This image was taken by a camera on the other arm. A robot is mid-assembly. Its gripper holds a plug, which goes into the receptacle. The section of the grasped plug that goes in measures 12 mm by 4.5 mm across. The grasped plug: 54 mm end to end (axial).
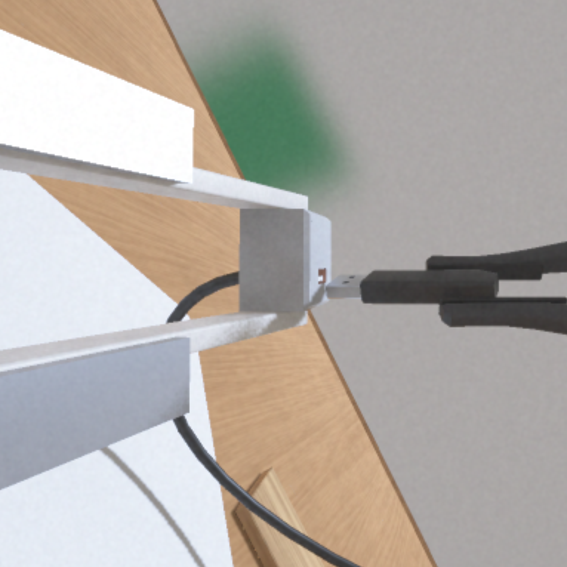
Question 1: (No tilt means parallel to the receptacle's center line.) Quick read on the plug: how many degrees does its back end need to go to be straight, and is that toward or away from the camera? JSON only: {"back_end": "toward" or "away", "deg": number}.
{"back_end": "away", "deg": 14}
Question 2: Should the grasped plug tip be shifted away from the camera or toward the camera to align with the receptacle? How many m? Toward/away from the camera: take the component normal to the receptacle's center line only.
Hard to tell from this view: somewhere between 0.0100 m toward and 0.0000 m. I'd look again from closer, or from another side.
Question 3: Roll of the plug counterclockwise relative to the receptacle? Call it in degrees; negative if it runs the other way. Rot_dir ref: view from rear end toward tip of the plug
16
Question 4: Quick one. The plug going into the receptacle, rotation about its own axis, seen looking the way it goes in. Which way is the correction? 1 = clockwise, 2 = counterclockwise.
1
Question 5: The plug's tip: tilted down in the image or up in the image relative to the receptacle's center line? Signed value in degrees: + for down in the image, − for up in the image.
0
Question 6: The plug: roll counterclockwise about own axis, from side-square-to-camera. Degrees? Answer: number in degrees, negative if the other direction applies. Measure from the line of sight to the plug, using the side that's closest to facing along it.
18
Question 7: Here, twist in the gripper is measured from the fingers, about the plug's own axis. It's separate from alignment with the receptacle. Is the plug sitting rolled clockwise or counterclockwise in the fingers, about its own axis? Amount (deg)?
clockwise, 14°
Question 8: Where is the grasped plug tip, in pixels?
x=333, y=286
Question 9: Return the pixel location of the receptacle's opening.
x=322, y=275
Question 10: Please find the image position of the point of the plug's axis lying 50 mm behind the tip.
x=484, y=286
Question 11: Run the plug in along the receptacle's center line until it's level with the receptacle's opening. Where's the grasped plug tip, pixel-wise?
x=323, y=286
